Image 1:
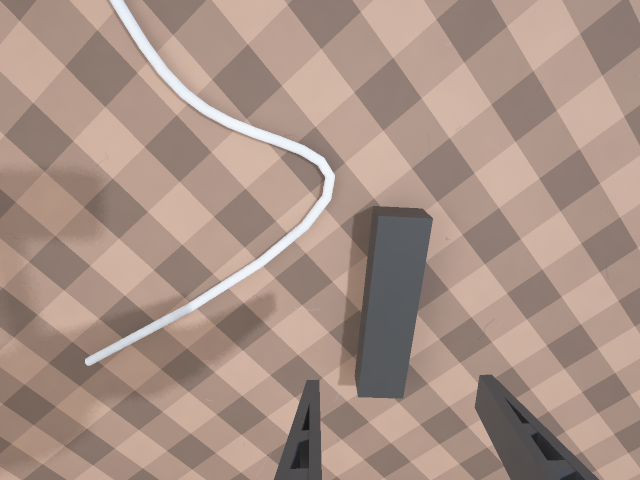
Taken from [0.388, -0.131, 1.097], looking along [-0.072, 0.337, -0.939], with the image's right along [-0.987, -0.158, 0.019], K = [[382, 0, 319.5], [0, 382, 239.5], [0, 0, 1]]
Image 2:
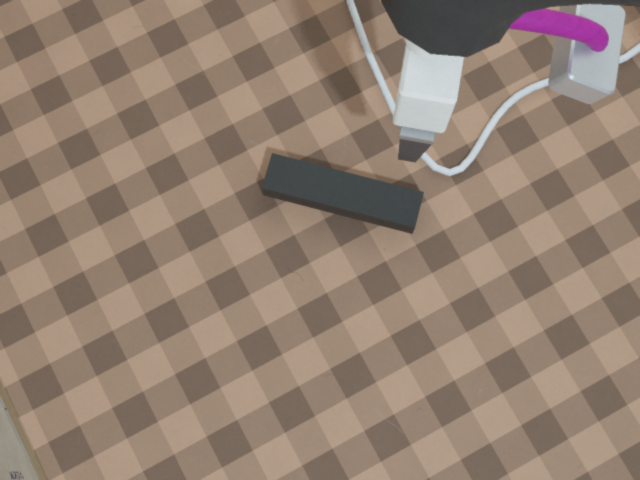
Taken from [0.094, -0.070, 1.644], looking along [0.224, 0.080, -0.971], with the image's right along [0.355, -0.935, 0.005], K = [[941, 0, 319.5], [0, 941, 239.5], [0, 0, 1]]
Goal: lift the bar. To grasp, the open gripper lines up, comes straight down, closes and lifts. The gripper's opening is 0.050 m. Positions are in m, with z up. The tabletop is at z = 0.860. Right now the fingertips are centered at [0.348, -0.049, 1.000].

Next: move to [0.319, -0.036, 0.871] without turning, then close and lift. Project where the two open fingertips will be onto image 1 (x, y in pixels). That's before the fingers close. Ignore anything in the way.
[357, 272] and [433, 270]

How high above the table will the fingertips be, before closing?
0.011 m

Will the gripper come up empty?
No.

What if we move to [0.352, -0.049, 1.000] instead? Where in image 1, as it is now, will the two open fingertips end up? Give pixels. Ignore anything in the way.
[308, 395] and [466, 390]

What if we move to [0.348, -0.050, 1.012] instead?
[321, 422] and [494, 416]

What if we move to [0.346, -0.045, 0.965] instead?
[321, 340] and [443, 337]

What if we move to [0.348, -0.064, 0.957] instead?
[323, 291] and [445, 287]
